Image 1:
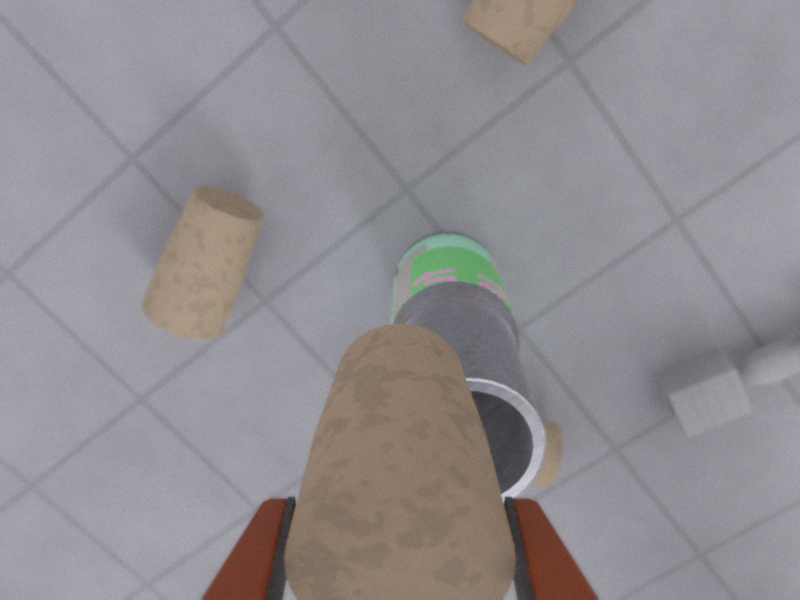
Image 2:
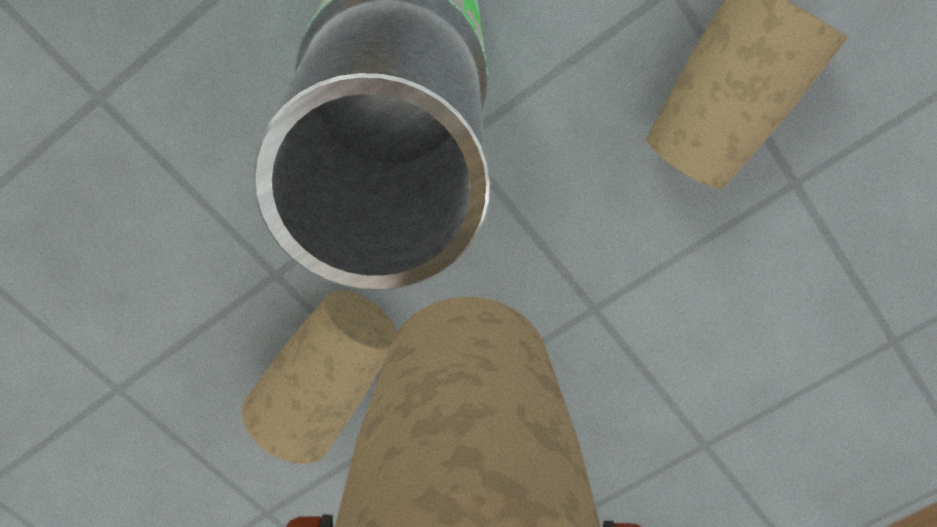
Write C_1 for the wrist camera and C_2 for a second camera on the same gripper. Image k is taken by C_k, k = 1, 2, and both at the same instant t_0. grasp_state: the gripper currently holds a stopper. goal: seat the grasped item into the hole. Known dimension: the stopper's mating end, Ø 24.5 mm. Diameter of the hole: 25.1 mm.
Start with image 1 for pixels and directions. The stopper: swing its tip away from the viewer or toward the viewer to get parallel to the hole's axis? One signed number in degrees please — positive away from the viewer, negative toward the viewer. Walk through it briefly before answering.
Tip at (400, 379)
30 mm back along its center line: (400, 506)
If it were straight, that would be at (394, 493)
The difference has a component of 13.0 px away from the viewer
At about 6.64 px/mm, that's 13.0 / 6.64 = 2.0 mm
Its rear end leans asin(2.0 / 30) = 4° that way, so its tip points toward the viewer
So: +4
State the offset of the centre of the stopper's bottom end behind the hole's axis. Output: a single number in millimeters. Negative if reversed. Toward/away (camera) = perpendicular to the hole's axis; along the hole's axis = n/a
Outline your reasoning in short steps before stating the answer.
Image 1: tip at (400, 379), hole at (467, 448)
Image 2: tip at (467, 368), hole at (371, 189)
Let g be the gap along the axis, d the offset away from image 1's camera, and s the offset to the right in image 1
s ≈ -11.2 mm
In image 1 it looks -12.3 mm out along the axis: 0.56 g + 0.83 d + 0.06 s = -12.3
In image 2 it looks 20.0 mm out along the axis: 0.41 g - 0.88 d + 0.23 s = 20.0
Solving: g = 10.2 mm, d = -20.9 mm
So: -20.9
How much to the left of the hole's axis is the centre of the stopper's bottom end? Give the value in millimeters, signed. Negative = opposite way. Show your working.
Tip at (400, 379), hole at (467, 448)
Gap along the axis ≈ 10.2 mm
Pushed straight in, it lands at (401, 352)
Its miss has a component of 60.7 px to the left
Scale that way ≈ 5.42 px/mm
Offset = 60.7 / 5.42 = 11.2 mm
So: +11.2
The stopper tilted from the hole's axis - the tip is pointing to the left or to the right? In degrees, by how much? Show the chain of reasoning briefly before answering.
Tip at (400, 379)
30 mm back along its center line: (400, 506)
If it were straight, that would be at (394, 493)
The difference has a component of 4.4 px to the right
At about 8.02 px/mm, that's 4.4 / 8.02 = 0.5 mm
Its rear end leans asin(0.5 / 30) = 1° that way, so its tip points to the left
So: 1° left
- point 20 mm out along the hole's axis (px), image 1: (475, 518)
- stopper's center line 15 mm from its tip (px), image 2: (467, 439)
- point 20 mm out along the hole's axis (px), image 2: (357, 266)
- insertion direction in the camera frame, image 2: [-0.02, -0.48, 0.88]
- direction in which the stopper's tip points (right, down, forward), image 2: [0.00, -0.42, 0.91]
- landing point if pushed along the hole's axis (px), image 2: (466, 325)
